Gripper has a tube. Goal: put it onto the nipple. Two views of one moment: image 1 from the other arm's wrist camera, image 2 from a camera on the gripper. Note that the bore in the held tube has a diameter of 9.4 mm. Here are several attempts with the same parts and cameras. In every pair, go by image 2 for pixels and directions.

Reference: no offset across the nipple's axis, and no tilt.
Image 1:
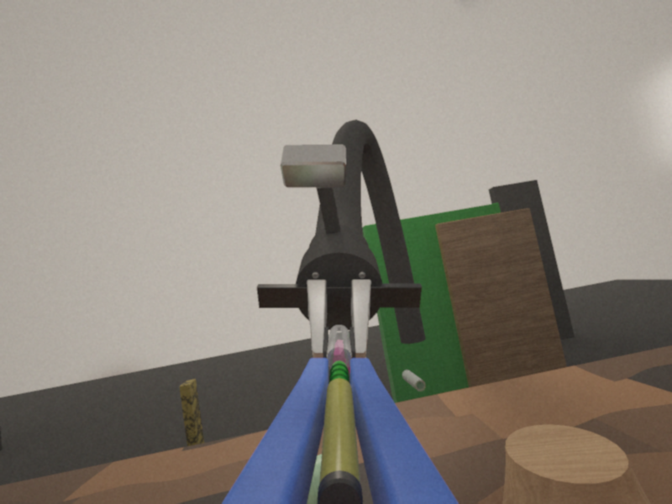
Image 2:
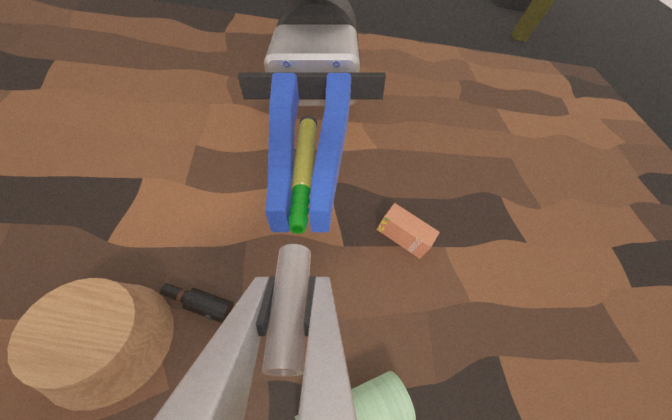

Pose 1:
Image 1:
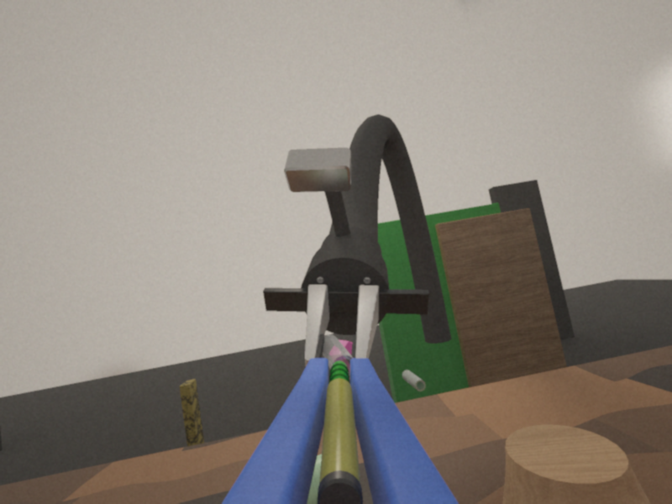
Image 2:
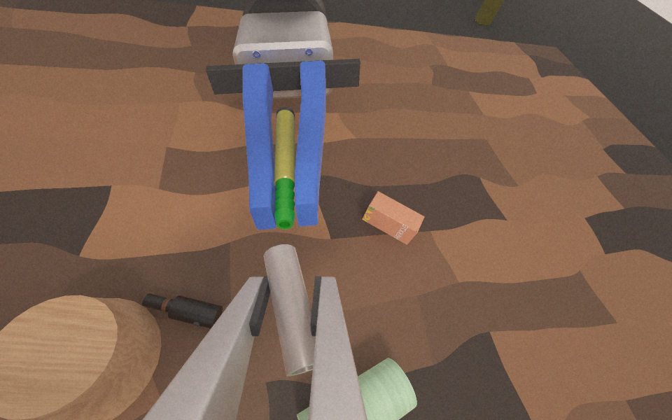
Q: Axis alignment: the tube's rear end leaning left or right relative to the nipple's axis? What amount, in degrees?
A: Right, 12 degrees
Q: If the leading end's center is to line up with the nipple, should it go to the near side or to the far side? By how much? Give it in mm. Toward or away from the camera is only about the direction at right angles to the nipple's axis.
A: Near side, 4.5 mm
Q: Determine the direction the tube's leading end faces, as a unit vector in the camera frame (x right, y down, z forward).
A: [-0.30, -0.78, 0.54]

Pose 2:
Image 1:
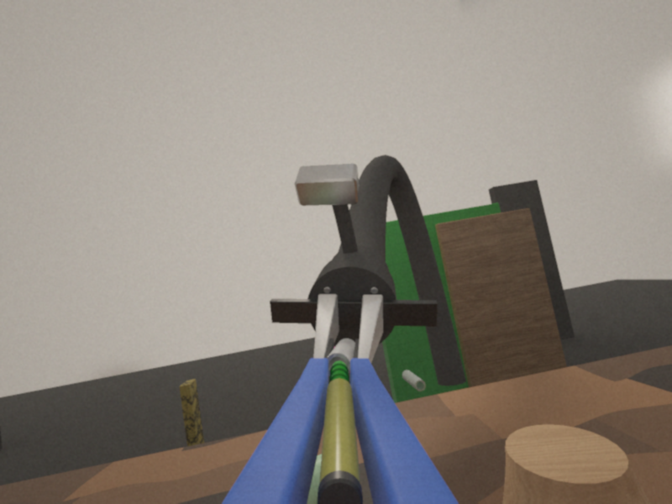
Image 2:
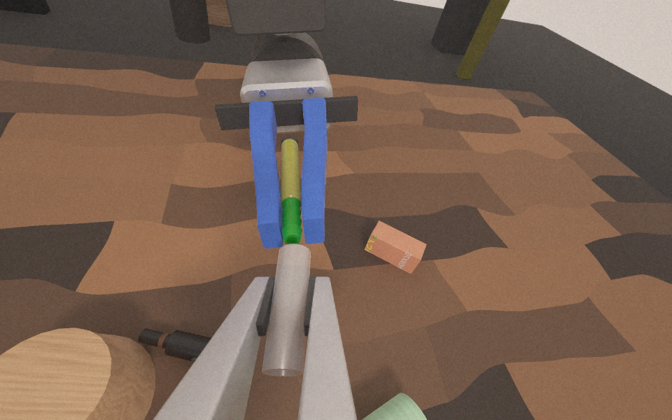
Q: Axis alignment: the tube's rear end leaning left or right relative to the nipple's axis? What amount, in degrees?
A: Left, 7 degrees
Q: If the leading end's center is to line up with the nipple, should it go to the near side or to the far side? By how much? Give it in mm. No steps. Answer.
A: Near side, 1.1 mm
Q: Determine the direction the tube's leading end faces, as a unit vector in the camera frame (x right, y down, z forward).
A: [0.00, -0.78, 0.62]
